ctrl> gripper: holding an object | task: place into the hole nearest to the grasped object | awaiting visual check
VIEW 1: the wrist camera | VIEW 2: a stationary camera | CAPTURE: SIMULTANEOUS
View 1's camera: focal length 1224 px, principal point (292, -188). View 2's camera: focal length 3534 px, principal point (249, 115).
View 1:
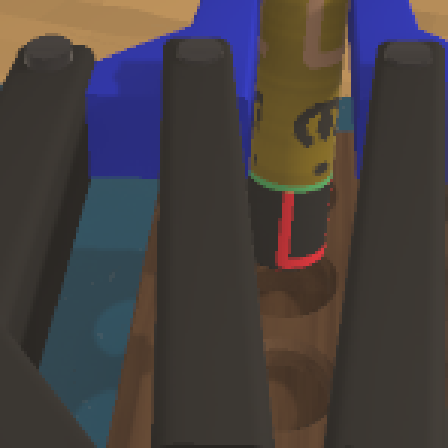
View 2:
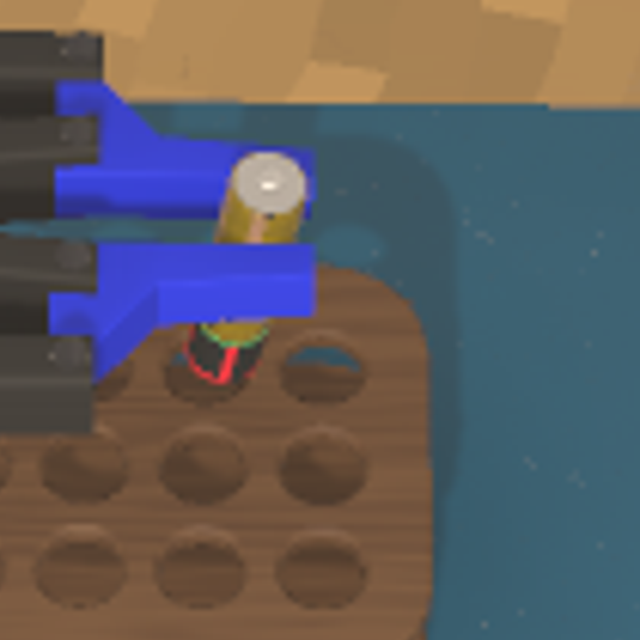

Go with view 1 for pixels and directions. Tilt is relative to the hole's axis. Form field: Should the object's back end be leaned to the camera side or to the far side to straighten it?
The back end should be leaned 8.2° to the camera side.

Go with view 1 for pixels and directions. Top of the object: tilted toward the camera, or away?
Away

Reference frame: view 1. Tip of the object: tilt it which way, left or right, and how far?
3.3° to the right

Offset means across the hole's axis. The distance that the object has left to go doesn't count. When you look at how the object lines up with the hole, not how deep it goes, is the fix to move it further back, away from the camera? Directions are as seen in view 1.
No

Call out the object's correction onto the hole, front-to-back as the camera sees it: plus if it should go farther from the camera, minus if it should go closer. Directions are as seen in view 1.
-2.4 mm
